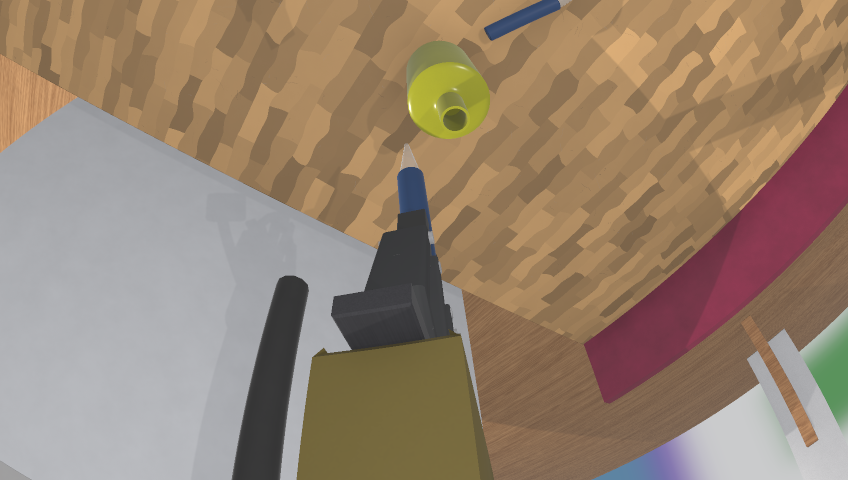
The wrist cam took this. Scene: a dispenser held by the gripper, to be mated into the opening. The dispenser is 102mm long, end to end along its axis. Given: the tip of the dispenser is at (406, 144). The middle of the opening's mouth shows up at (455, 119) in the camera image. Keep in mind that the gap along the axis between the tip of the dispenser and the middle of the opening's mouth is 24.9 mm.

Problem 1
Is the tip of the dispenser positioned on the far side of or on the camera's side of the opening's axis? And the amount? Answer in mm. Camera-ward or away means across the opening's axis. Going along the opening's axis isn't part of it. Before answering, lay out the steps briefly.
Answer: Tip at (406, 144), opening at (455, 119)
Gap along the axis ≈ 24.9 mm
Pushed straight in, it lands at (406, 128)
Its miss has a component of 0.7 px away from the camera
Scale that way ≈ 1.4 px/mm
Offset = 0.7 / 1.4 = 0.5 mm
=> far side, 0.5 mm
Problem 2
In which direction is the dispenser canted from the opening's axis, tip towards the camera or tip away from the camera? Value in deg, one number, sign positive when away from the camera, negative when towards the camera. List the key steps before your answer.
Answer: Tip at (406, 144)
50 mm back along its center line: (413, 202)
If it were straight, that would be at (407, 188)
The difference has a component of 16.0 px away from the camera
At about 1.7 px/mm, that's 16.0 / 1.7 = 9.4 mm
Its rear end leans asin(9.4 / 50) = 11° that way, so its tip points towards the camera
=> -11
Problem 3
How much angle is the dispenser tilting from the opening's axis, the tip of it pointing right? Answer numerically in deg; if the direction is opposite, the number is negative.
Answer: -1
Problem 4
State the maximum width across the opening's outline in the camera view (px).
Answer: 25 px
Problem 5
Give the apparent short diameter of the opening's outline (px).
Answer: 22 px
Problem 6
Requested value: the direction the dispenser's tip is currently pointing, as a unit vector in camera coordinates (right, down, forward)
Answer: [-0.10, -0.76, 0.64]
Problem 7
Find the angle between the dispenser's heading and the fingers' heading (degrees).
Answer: 11°
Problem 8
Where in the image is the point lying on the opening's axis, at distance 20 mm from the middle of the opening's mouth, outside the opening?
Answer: (459, 132)
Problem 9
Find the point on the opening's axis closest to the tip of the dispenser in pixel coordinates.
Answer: (460, 135)
